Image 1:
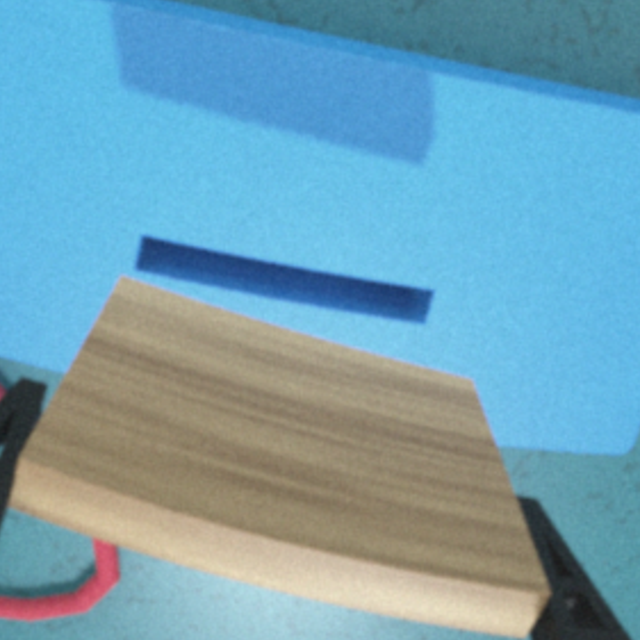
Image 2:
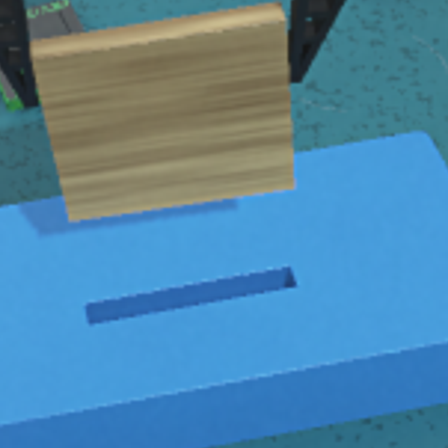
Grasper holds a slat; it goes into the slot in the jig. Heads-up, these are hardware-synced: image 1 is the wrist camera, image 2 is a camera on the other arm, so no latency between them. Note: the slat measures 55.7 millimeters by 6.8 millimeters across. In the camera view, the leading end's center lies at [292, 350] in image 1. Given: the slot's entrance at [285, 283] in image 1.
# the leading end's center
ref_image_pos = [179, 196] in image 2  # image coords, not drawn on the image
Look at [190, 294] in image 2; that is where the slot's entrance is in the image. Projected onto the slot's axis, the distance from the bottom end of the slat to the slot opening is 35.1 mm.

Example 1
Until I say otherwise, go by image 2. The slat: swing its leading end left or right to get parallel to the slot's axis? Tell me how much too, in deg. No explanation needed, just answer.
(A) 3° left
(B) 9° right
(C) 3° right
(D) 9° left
A
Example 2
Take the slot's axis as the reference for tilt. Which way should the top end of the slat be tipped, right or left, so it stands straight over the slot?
It should be tipped right.
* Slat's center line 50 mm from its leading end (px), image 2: [157, 42]
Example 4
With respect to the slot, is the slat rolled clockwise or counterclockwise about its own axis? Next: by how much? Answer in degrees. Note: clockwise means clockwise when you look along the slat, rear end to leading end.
Clockwise, 6°
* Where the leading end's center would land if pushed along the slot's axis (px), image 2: [185, 287]
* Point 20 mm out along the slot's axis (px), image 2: [187, 244]
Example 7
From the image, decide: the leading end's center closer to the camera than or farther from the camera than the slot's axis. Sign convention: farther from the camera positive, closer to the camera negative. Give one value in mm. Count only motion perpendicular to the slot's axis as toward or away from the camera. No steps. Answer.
2.6
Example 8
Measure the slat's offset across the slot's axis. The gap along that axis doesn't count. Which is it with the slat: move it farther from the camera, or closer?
Move it closer to the camera, 2.6 mm.
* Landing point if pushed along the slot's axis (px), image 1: [285, 269]
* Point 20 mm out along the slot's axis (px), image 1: [289, 326]
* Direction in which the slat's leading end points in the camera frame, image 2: [0.17, 0.74, 0.65]
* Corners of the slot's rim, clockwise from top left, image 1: [141, 235], [434, 290], [425, 324], [134, 270]
